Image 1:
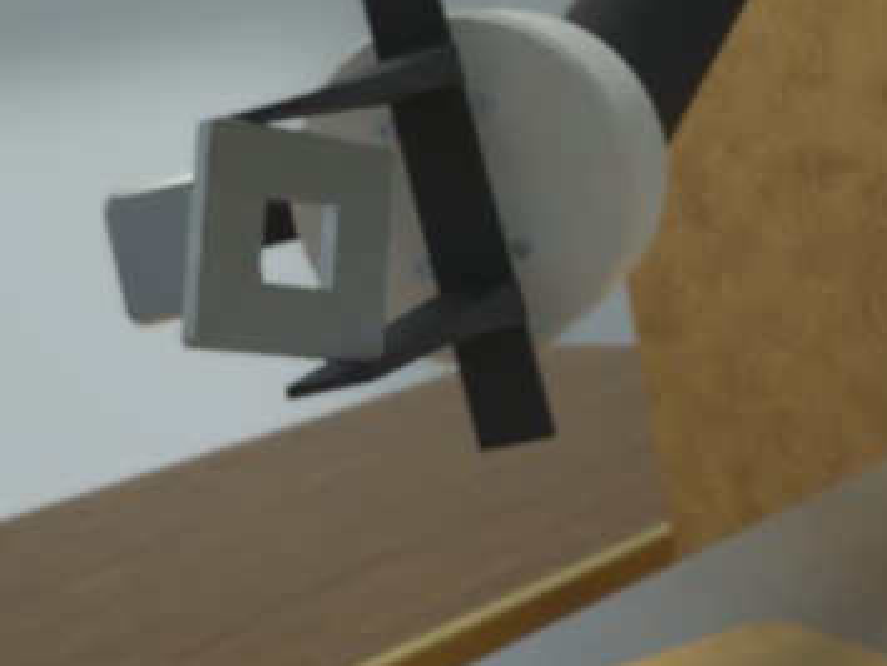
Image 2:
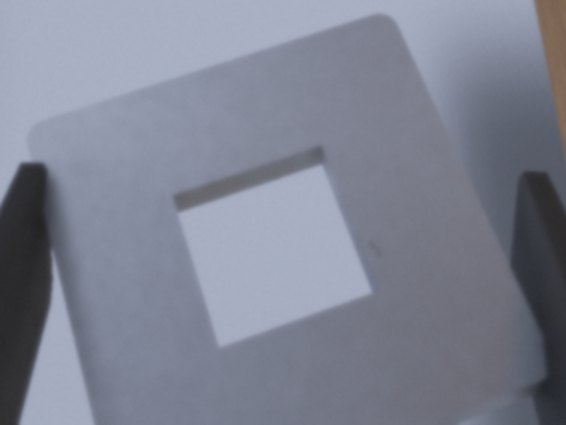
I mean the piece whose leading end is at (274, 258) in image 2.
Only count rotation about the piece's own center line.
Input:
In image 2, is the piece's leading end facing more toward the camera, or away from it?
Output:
away
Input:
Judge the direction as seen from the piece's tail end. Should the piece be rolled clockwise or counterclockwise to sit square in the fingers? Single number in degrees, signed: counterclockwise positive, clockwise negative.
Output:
-19
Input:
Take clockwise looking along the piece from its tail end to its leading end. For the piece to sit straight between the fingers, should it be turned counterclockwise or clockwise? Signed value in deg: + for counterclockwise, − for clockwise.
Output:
-19
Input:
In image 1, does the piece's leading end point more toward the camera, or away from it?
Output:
toward
